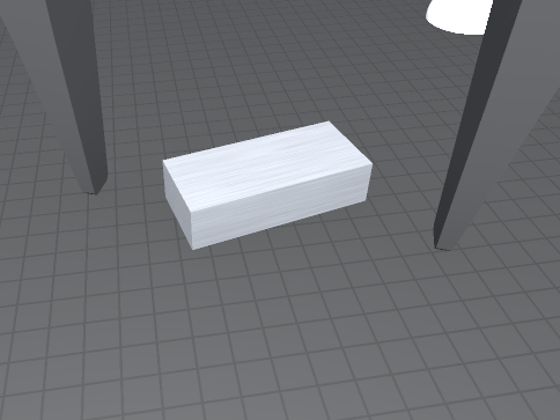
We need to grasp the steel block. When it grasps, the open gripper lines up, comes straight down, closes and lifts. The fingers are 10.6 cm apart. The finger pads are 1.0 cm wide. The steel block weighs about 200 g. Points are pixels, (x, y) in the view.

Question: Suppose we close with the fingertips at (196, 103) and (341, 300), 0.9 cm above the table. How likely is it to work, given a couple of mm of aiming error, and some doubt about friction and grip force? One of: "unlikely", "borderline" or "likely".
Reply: likely
